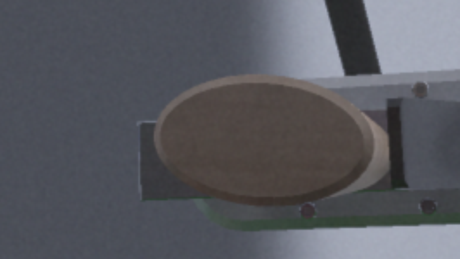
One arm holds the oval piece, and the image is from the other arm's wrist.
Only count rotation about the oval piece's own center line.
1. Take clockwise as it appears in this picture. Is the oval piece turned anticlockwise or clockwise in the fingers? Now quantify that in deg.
Clockwise, 6.3 degrees

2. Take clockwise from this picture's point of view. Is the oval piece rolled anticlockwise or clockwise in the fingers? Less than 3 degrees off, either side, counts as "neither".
Clockwise

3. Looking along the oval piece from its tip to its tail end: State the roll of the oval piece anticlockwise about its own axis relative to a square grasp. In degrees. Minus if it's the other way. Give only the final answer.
-6.3

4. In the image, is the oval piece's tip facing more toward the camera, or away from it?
Toward
